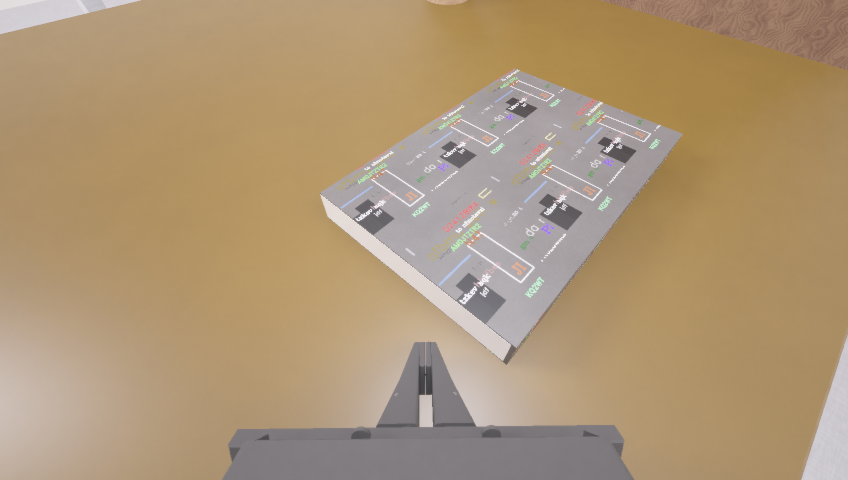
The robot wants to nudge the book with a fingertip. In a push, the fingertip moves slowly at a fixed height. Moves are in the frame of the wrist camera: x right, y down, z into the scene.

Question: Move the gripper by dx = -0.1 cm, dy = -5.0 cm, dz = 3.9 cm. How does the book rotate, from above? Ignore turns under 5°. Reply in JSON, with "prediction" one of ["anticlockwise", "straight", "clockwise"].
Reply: {"prediction": "clockwise"}

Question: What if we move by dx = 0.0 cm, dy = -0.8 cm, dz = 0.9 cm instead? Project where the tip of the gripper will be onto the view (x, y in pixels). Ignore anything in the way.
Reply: (425, 331)
